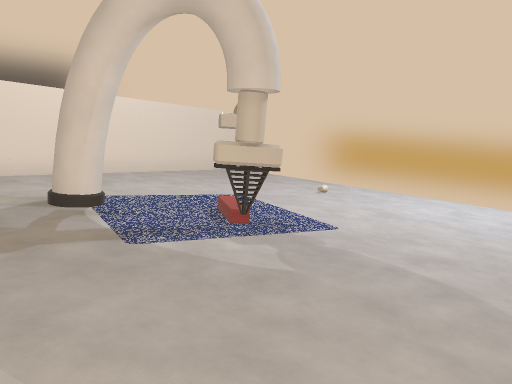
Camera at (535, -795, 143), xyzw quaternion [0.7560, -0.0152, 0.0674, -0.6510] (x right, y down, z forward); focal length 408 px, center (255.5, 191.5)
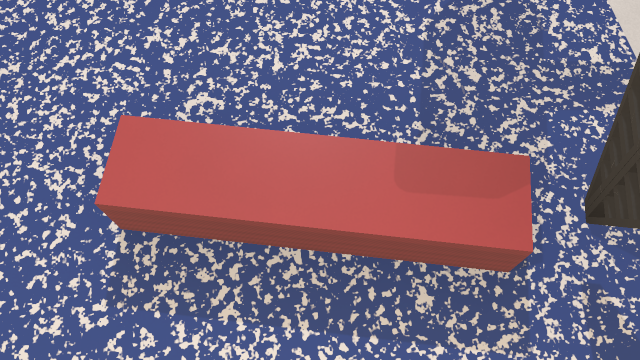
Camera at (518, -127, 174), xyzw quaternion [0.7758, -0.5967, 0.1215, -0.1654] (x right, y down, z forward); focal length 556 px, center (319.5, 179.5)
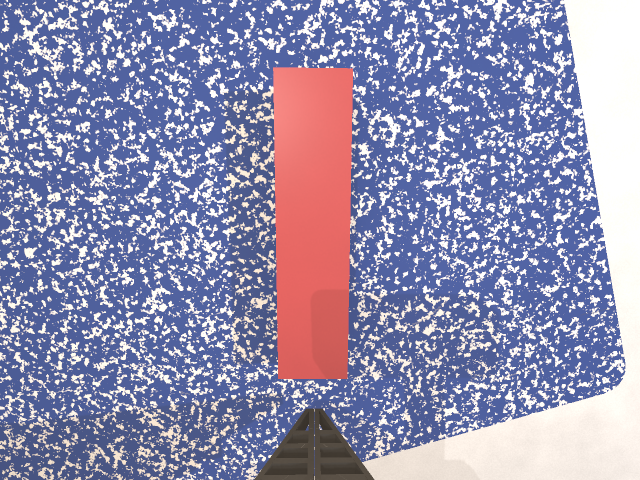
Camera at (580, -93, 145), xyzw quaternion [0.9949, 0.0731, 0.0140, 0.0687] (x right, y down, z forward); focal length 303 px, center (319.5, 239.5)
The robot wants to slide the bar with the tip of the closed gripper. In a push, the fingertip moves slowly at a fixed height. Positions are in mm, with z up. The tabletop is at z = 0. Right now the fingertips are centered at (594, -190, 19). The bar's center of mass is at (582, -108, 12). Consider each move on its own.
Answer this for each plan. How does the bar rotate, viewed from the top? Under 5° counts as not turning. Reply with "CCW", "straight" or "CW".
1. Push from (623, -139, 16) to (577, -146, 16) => CW
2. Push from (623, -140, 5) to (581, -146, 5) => CW
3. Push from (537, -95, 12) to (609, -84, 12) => CW
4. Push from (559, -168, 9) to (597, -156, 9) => CCW
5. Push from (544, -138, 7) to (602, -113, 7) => CCW
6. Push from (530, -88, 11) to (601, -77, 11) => CW
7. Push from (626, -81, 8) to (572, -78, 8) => CCW
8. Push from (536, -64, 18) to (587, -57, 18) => CW
